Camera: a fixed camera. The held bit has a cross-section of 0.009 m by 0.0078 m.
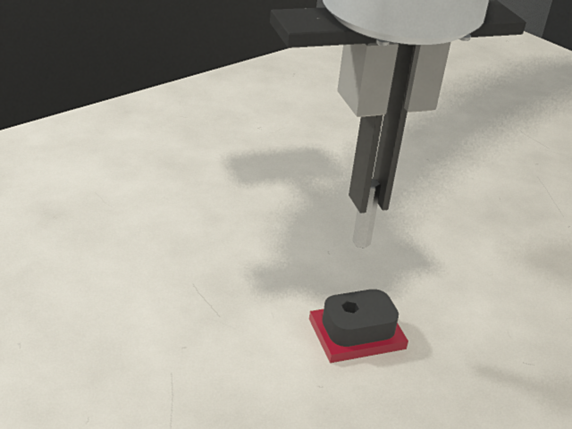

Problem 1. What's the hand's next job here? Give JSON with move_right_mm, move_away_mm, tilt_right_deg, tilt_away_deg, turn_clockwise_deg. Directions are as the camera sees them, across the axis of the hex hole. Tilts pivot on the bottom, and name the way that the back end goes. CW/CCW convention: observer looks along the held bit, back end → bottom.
{"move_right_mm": 0.0, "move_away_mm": 0.0, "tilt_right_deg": 0, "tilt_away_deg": 0, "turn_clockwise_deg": 0}
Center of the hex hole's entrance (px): [350, 306]
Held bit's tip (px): [361, 243]
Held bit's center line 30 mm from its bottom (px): [369, 191]
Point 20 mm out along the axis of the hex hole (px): [355, 277]
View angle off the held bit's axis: 53°
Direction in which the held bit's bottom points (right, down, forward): [-0.07, 0.81, 0.58]
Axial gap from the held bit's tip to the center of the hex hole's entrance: 41.6 mm
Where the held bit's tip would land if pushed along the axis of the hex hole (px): [350, 306]
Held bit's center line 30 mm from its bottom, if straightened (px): [370, 192]
